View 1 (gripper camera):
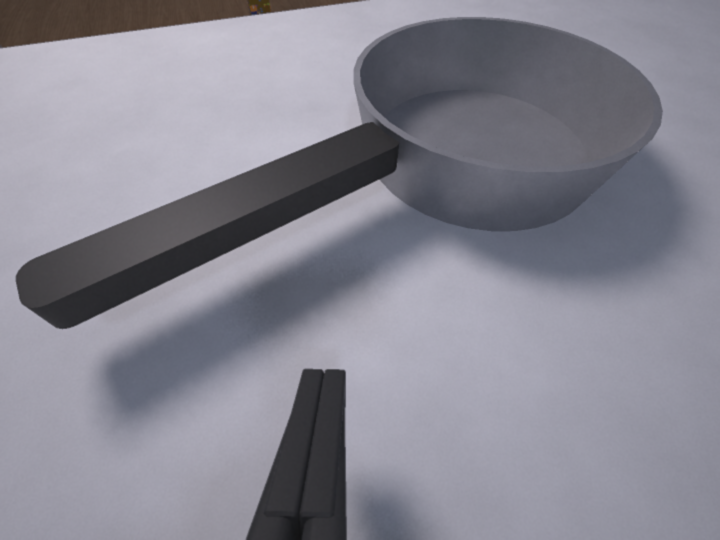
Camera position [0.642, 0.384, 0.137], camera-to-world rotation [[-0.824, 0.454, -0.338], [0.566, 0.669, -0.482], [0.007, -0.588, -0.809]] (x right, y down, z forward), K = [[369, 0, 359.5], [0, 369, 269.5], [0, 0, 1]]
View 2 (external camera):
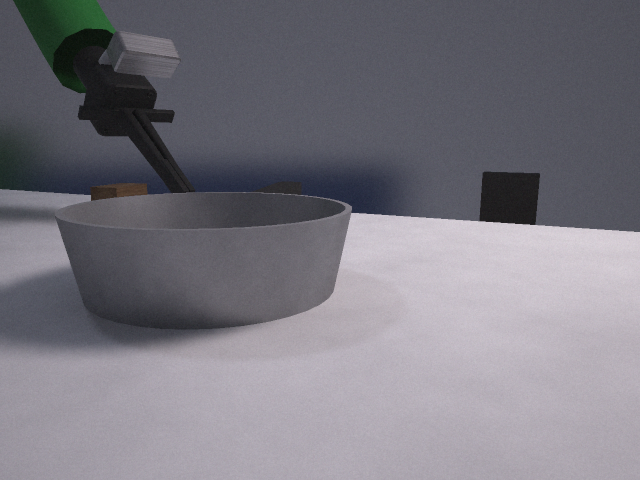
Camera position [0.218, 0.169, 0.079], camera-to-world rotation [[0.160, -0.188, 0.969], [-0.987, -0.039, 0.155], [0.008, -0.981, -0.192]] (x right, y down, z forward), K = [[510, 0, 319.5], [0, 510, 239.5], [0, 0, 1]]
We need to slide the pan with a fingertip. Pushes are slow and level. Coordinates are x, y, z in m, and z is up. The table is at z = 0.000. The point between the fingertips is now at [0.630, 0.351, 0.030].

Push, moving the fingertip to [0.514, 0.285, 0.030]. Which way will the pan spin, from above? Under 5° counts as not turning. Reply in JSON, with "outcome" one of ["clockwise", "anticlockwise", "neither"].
{"outcome": "neither"}

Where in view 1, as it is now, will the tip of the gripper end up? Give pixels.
[460, 141]

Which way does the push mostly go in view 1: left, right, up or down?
up

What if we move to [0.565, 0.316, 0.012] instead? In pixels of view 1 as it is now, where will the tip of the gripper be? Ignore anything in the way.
[414, 254]

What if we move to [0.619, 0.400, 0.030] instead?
[474, 538]
